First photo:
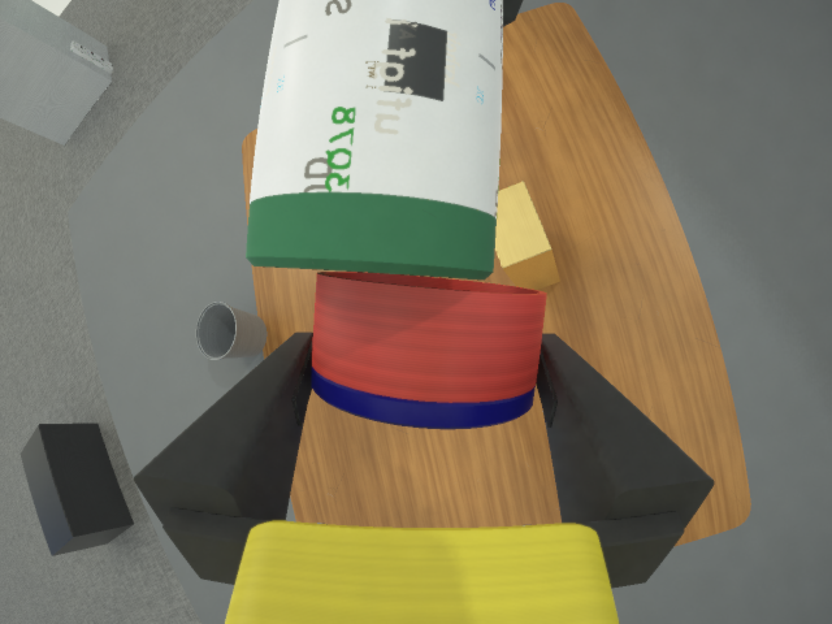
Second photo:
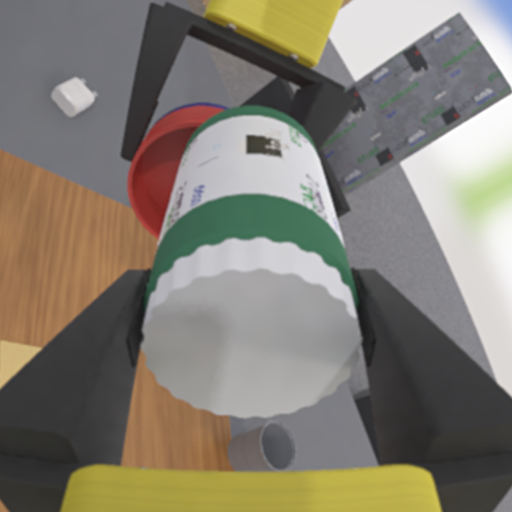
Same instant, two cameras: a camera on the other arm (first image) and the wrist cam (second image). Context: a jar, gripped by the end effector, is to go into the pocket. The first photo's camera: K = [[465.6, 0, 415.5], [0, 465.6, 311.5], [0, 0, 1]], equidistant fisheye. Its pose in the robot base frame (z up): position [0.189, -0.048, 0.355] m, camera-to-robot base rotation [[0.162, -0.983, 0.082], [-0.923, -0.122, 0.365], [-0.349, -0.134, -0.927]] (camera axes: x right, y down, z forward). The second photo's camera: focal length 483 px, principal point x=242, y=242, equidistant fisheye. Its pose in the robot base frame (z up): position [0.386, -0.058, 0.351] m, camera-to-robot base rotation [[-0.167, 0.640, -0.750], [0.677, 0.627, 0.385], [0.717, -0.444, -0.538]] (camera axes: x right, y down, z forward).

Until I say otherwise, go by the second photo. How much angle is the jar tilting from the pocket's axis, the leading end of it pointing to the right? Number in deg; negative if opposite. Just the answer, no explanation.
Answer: 0

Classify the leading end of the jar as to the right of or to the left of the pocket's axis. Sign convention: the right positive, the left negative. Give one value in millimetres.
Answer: 22.3

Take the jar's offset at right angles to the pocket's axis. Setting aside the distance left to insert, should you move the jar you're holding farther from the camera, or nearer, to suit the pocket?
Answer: Farther

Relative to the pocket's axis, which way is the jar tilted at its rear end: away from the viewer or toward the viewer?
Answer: Away

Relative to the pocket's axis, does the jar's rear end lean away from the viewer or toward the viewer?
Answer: Away
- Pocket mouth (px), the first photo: x=432, y=281
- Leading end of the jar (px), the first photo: x=369, y=272
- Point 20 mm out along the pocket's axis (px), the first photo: x=438, y=212
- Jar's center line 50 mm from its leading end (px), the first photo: x=384, y=81
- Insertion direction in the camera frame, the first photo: [-0.08, 0.99, 0.11]
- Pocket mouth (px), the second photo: x=198, y=191
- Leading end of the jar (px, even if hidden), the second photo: x=250, y=168
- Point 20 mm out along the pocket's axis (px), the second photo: x=193, y=212
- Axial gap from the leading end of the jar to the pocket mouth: 1.8 mm
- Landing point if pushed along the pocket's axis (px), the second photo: x=250, y=167
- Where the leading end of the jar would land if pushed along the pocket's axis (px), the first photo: x=368, y=279

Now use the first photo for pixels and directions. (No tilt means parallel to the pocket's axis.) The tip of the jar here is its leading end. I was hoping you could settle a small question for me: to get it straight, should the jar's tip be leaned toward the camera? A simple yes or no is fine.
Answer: No

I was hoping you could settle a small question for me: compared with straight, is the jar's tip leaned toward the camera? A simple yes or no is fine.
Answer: Yes
